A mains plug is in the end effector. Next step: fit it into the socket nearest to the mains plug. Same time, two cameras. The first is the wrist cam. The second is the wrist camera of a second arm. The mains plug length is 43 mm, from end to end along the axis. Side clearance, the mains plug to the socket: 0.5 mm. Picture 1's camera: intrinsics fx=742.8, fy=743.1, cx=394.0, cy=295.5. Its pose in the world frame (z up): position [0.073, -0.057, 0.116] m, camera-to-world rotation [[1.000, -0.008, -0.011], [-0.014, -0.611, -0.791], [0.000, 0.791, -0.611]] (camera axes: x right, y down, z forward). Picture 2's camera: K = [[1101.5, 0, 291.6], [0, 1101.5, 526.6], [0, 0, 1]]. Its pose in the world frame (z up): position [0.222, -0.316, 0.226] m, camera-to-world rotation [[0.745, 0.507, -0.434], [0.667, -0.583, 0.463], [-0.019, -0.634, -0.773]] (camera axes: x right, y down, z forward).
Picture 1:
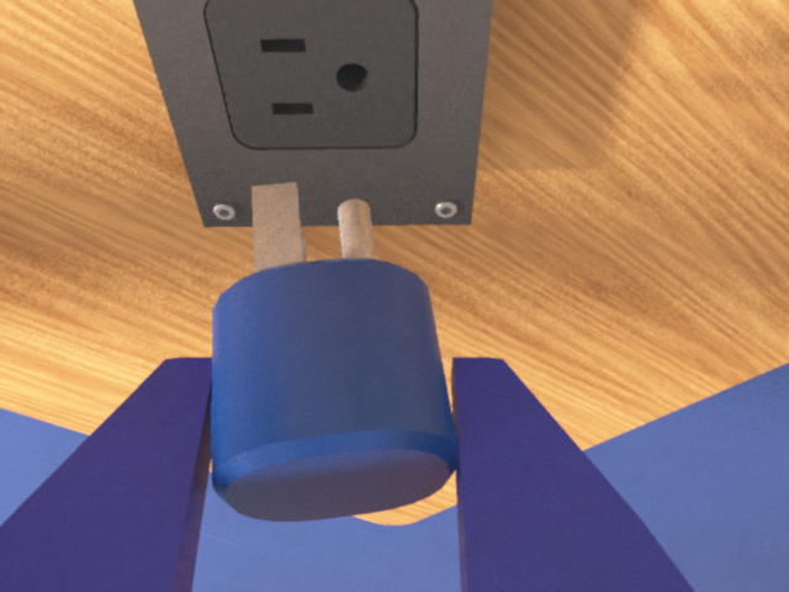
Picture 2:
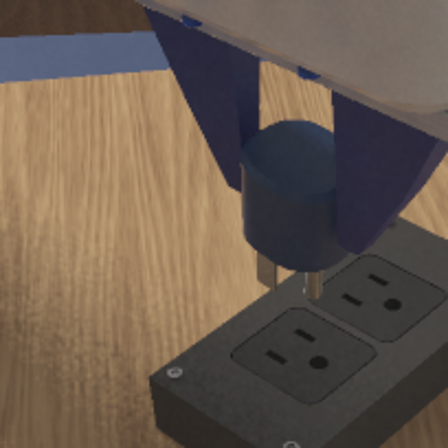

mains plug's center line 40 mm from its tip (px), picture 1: (337, 465)
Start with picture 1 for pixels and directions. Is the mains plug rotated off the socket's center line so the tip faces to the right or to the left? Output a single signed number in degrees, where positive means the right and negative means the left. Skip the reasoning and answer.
-8
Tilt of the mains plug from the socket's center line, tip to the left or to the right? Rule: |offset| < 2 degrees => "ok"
left
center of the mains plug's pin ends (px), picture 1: (314, 211)
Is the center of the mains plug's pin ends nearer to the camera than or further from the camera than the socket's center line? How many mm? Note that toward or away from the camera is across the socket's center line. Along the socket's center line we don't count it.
further, 3.0 mm
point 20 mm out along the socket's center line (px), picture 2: (303, 299)
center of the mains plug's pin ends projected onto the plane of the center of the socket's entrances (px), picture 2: (298, 360)
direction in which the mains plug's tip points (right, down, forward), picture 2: [-0.02, 0.52, 0.86]
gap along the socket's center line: 28.2 mm
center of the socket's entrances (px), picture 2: (303, 353)
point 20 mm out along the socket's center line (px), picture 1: (309, 157)
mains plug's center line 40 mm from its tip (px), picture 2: (301, 165)
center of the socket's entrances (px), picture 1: (318, 78)
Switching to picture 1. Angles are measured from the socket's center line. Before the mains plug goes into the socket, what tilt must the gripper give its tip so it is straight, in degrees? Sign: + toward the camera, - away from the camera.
-3°
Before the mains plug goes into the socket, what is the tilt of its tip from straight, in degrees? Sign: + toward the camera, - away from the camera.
+3°
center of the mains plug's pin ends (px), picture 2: (297, 282)
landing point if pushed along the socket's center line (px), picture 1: (325, 93)
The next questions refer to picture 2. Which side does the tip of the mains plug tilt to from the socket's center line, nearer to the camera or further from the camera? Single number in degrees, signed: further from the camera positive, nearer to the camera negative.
8
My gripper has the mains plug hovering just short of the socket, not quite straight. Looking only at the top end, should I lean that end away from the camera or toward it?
Away from the camera.
